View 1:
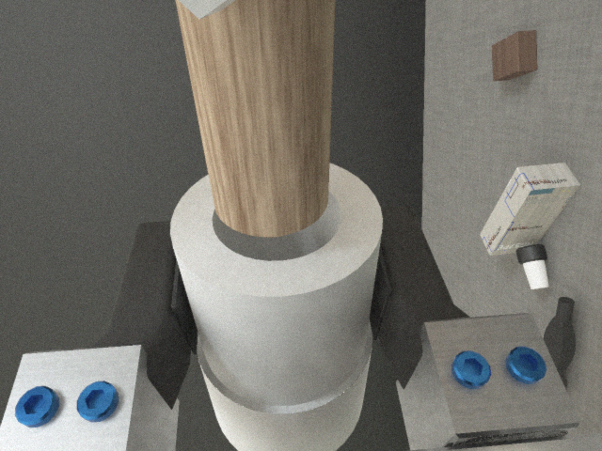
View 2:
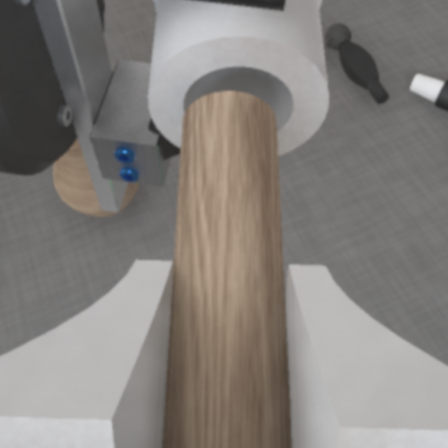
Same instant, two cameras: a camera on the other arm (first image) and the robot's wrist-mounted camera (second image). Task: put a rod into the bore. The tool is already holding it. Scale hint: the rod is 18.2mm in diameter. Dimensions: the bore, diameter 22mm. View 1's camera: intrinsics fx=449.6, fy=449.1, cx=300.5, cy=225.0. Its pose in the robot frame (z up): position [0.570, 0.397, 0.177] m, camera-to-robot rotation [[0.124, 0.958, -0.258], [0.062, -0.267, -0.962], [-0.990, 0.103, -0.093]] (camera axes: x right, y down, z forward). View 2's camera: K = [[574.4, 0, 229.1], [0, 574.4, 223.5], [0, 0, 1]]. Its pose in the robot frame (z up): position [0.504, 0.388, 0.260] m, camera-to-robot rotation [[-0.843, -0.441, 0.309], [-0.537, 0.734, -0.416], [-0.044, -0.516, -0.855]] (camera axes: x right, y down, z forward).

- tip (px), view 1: (272, 207)
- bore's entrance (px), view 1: (277, 213)
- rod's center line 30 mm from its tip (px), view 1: (257, 13)
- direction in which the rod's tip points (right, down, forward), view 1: [0.01, 0.74, 0.68]
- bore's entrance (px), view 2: (238, 107)
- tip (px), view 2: (229, 116)
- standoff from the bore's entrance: 3.0 mm
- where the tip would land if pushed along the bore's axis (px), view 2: (229, 105)
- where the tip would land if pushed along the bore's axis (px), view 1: (273, 220)
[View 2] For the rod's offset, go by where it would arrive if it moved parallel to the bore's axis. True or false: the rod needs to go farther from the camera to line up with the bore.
True
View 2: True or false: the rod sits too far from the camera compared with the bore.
False
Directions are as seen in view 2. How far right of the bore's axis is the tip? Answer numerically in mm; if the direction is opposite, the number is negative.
-1.7
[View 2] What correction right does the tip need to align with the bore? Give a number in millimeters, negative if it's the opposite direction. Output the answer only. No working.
1.7
